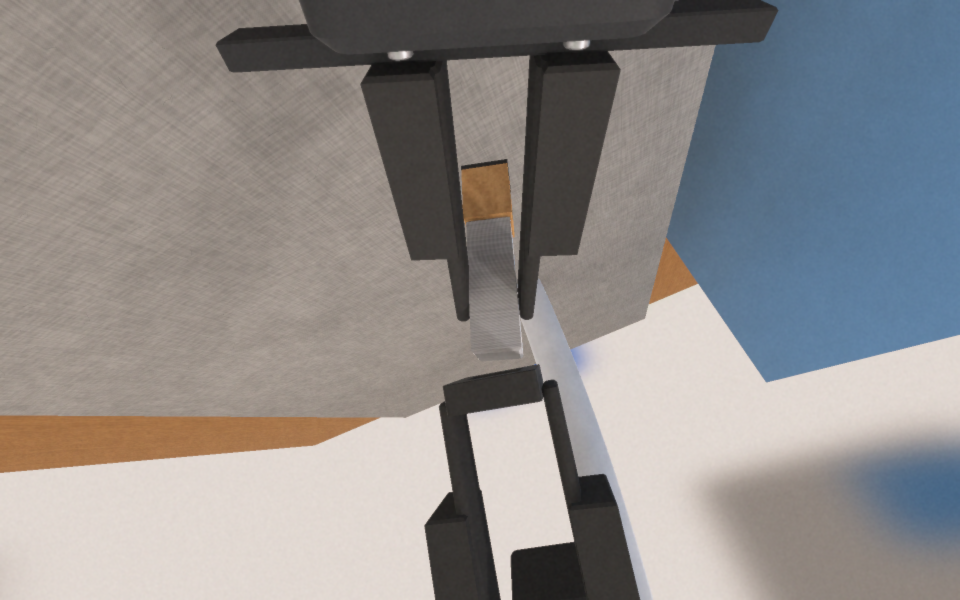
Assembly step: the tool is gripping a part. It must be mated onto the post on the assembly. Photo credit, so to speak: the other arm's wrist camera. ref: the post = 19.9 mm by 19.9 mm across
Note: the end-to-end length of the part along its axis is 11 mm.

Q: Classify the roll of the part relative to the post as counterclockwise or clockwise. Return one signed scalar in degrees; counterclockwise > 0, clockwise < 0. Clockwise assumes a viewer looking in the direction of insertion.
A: 5
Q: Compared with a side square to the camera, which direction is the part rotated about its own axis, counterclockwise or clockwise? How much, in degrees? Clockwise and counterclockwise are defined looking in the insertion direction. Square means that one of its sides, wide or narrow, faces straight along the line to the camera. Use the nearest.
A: Counterclockwise, 11°
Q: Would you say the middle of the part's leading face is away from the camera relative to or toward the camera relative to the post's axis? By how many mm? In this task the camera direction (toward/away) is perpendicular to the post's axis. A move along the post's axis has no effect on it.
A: Unclear from this view: probably between 2.0 mm toward and 8.0 mm away. I'd look again from closer, or from another side.
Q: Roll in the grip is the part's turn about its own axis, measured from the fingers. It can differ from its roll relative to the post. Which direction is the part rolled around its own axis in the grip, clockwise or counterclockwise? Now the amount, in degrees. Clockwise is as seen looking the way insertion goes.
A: 0°
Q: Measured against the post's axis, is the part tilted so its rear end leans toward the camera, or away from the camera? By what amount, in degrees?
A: Away, 11°
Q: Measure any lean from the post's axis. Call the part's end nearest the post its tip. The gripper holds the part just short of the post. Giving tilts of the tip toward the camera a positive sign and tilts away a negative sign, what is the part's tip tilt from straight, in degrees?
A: +11°
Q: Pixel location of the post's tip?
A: (498, 356)
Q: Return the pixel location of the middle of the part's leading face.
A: (495, 373)
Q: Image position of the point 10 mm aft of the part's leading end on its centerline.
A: (500, 398)
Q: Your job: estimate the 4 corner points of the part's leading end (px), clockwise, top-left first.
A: (441, 386), (465, 377), (539, 363), (535, 369)
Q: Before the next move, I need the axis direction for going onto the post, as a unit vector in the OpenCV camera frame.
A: [-0.05, -0.94, 0.34]
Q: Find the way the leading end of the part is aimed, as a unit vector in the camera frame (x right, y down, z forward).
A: [-0.19, -0.97, 0.17]
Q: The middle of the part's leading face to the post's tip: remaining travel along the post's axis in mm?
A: 6.9 mm
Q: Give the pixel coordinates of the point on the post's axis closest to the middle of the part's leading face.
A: (500, 373)
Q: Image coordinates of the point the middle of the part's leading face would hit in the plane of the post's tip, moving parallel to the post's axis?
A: (494, 357)
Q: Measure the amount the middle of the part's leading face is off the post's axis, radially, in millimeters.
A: 2.2 mm
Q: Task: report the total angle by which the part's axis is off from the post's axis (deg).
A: 13°
